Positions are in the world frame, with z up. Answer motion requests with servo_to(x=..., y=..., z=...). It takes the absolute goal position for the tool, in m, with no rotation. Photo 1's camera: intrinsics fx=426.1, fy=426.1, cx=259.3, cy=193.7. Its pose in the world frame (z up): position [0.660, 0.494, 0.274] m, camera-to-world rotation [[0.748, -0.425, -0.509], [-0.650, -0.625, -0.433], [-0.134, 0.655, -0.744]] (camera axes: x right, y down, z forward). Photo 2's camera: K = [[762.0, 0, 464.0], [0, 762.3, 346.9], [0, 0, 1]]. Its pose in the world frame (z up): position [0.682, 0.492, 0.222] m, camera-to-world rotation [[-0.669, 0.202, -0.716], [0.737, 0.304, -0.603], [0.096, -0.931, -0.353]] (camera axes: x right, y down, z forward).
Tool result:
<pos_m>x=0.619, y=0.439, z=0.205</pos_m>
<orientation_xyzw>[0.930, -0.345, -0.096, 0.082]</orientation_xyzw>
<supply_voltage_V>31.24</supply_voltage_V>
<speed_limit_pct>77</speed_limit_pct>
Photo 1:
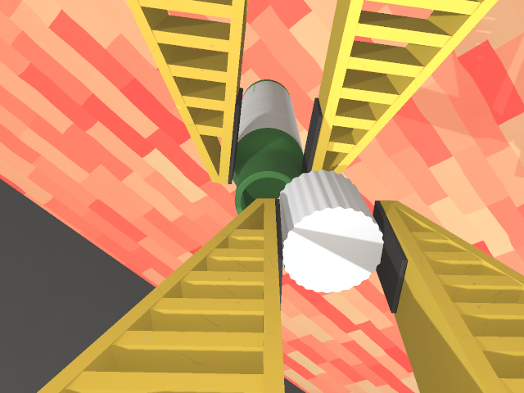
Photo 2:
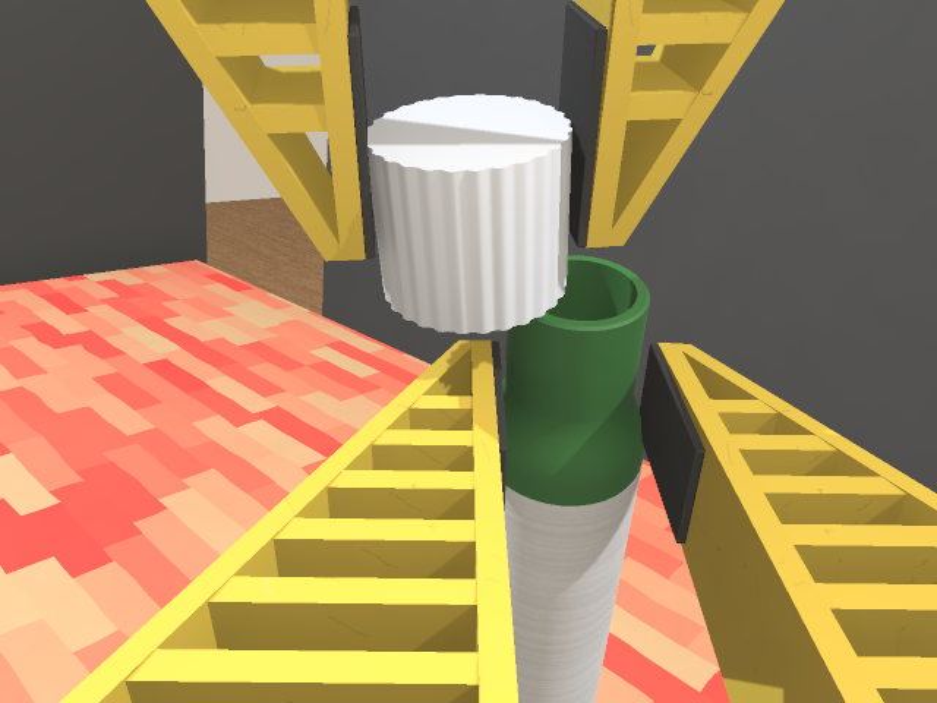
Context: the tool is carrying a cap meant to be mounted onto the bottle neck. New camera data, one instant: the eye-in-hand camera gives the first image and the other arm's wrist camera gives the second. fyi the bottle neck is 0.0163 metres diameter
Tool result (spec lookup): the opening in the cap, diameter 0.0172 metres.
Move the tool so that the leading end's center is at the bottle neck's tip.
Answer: servo_to(x=0.611, y=0.448, z=0.205)
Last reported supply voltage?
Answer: 31.24 V
